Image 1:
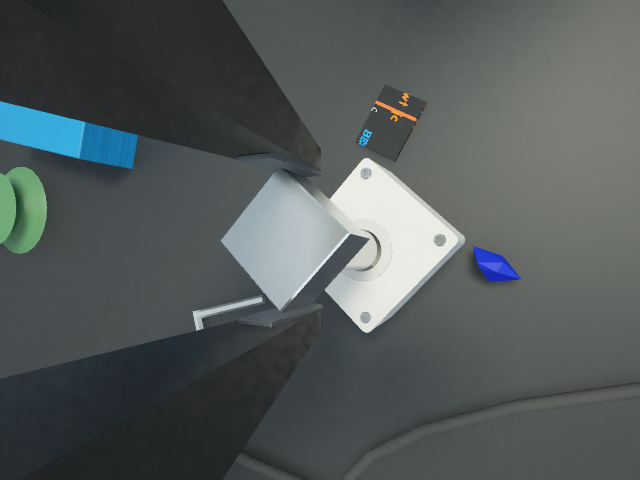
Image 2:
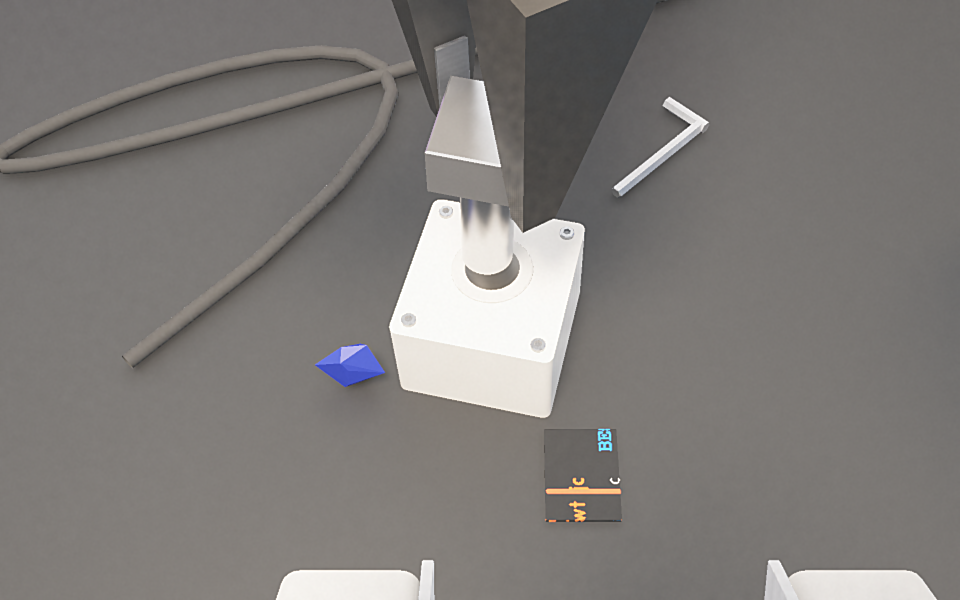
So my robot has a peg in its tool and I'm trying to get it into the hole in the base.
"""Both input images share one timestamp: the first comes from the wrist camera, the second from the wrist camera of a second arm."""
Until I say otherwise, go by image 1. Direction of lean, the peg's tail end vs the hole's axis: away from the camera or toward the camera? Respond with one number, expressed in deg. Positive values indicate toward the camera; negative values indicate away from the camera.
0

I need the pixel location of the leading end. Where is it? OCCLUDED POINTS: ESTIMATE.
(359, 249)

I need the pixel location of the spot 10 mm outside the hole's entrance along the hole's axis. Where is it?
(353, 250)

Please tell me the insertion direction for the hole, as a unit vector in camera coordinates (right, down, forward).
[0.41, 0.00, 0.91]

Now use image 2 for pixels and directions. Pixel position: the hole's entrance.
(492, 267)

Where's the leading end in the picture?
(487, 256)

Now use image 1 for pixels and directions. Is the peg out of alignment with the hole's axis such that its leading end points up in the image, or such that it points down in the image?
Down

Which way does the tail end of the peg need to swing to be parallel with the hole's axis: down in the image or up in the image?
Down

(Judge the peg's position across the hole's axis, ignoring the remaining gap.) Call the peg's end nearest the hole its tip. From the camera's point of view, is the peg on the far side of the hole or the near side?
The near side

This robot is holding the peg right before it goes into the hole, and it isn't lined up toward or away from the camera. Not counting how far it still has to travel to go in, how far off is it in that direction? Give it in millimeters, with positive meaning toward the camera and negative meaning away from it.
+2 mm

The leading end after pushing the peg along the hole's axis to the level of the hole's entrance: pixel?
(365, 249)

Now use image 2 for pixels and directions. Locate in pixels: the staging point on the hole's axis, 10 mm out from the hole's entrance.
(491, 249)

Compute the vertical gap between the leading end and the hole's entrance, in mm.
8 mm

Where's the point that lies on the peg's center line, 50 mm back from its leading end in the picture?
(488, 158)

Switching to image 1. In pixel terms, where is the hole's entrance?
(360, 250)

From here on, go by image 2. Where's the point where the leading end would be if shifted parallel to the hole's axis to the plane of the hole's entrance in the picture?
(487, 270)

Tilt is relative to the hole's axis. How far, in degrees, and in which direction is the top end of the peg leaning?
2° to the right

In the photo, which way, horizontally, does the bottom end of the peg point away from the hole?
Left

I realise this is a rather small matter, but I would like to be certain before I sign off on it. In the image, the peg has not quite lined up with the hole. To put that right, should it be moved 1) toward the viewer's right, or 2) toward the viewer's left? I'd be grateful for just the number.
1

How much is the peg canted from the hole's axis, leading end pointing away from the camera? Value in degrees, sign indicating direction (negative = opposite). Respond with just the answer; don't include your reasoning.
+4
